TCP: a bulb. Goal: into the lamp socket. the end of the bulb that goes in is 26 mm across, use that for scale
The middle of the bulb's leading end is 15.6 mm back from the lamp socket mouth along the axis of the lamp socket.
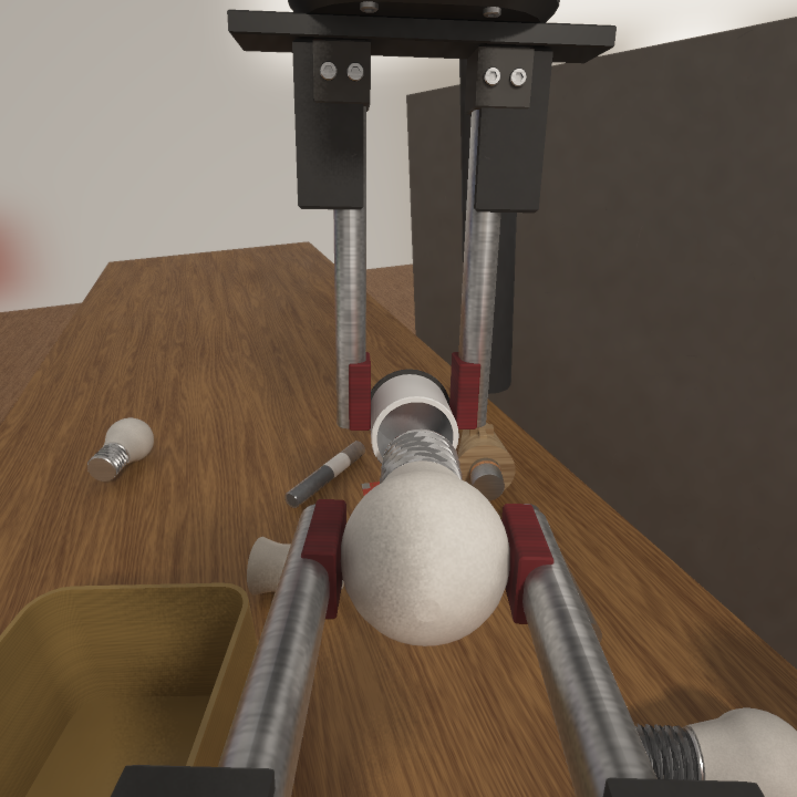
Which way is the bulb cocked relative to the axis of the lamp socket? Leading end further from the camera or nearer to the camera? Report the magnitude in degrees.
Further, 1 degree
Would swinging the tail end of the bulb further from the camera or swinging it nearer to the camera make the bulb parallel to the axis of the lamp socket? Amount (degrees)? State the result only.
Further, 1 degree
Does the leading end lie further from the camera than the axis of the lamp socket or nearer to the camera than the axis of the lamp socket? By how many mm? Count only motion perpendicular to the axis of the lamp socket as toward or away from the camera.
Further, 2.3 mm
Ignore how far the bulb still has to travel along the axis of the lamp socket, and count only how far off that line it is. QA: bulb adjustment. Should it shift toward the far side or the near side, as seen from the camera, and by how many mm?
Near side, 2.3 mm
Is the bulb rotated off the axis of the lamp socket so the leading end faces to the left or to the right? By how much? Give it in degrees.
Right, 5 degrees
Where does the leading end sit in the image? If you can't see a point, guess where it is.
[420, 463]
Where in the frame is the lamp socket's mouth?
[415, 438]
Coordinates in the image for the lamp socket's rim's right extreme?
[452, 429]
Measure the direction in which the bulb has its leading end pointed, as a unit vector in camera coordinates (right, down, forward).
[0.01, -0.33, 0.95]
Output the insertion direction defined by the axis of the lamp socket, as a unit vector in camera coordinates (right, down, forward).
[-0.07, -0.33, 0.94]
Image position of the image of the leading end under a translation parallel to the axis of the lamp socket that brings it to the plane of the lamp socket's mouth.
[415, 444]
